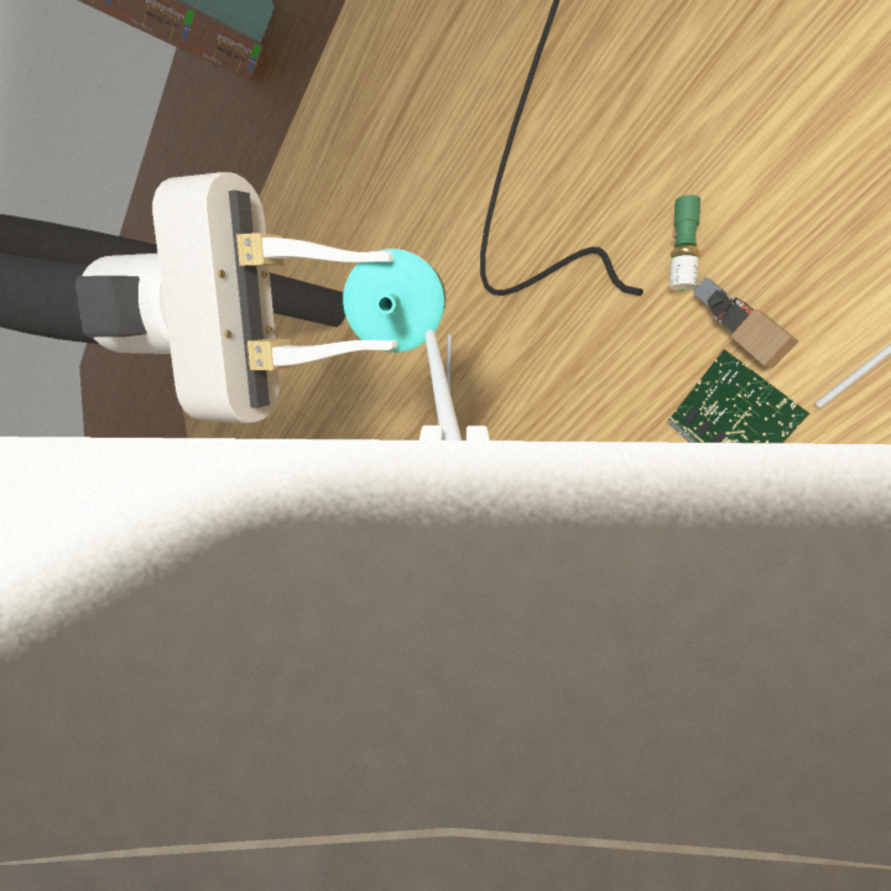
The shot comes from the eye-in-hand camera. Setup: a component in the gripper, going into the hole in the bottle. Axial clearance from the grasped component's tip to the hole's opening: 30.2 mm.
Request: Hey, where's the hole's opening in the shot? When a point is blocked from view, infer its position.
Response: [385, 304]

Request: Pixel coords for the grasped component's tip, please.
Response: [430, 335]

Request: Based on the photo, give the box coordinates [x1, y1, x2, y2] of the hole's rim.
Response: [378, 297, 392, 311]

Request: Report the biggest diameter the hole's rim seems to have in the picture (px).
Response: 14 px

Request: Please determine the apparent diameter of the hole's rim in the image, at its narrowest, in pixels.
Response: 14 px

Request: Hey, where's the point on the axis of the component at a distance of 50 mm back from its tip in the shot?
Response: [435, 358]

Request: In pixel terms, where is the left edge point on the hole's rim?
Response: [378, 304]

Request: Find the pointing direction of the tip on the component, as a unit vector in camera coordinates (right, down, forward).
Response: [-0.08, -0.34, 0.94]

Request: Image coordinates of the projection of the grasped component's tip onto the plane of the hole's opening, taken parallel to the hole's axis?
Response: [432, 330]

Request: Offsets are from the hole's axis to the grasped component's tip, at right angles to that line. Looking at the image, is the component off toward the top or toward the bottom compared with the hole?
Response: It's off toward the bottom of the image.

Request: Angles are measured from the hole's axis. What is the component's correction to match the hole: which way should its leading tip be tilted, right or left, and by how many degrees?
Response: Right, 4 degrees

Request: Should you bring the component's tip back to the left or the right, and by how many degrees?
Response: The right, 4°

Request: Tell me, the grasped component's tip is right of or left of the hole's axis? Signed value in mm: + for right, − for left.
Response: 23

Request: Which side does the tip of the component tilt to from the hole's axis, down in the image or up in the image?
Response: up

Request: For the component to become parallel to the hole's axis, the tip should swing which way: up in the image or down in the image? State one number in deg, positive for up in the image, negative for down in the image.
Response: -5

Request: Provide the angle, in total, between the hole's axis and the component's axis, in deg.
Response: 7°
